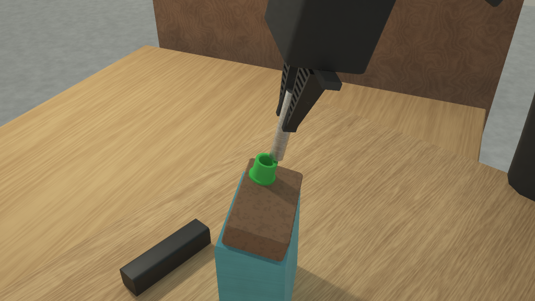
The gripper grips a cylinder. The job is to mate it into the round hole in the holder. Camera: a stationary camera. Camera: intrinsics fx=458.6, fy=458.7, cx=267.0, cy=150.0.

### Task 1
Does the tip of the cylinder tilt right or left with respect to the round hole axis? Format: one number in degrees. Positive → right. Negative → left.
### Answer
+1.9

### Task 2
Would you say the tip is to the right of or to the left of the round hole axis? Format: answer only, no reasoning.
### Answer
Right

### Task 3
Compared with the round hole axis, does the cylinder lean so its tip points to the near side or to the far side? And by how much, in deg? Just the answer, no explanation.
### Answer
Near side, 5.9°

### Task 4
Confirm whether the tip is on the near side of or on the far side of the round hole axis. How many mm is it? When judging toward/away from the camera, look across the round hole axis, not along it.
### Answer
Far side, 6 mm

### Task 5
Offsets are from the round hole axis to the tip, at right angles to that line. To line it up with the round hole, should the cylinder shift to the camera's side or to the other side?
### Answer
the camera's side
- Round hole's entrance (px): (266, 160)
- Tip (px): (276, 157)
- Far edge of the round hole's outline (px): (268, 155)
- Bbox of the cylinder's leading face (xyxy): [268, 153, 283, 161]
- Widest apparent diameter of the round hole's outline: 16 px
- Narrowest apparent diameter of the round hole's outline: 9 px
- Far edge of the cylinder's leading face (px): (277, 153)
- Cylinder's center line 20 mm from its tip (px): (281, 136)
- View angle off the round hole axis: 52.8°
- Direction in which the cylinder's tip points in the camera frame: [-0.22, 0.84, 0.50]
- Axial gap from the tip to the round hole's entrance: 1 mm
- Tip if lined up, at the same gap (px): (267, 159)
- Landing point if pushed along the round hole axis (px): (275, 157)
